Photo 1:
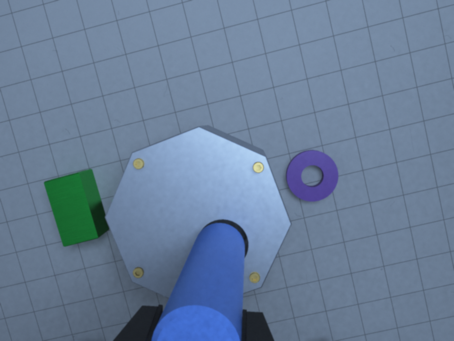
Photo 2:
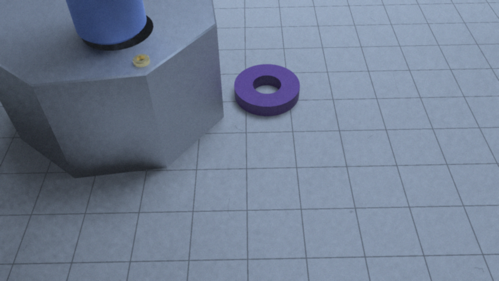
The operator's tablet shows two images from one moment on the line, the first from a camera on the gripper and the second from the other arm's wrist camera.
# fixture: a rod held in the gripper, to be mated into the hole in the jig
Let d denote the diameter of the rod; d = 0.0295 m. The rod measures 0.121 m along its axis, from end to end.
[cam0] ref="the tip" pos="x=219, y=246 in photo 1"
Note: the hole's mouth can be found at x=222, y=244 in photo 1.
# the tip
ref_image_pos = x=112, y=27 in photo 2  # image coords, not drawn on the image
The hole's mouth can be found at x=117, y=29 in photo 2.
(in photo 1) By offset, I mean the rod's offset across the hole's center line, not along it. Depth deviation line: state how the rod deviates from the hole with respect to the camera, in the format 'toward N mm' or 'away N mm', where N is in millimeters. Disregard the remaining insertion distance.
away 1.1 mm

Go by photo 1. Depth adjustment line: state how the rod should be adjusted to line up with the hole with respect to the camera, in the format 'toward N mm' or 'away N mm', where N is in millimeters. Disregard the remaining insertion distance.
toward 1.1 mm

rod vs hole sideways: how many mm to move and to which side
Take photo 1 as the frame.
1.4 mm, right

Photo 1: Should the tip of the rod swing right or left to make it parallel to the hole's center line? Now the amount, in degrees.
0 degrees
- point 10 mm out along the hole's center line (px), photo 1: x=221, y=249
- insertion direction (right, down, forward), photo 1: [0.05, -0.11, 0.99]
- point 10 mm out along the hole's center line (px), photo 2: x=112, y=8
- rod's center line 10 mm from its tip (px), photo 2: x=106, y=6
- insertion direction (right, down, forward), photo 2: [0.02, 0.68, 0.73]
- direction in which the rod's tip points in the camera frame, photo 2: [0.02, 0.68, 0.73]
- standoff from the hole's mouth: 1.4 mm
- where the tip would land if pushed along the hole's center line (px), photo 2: x=113, y=30
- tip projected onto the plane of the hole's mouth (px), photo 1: x=220, y=246
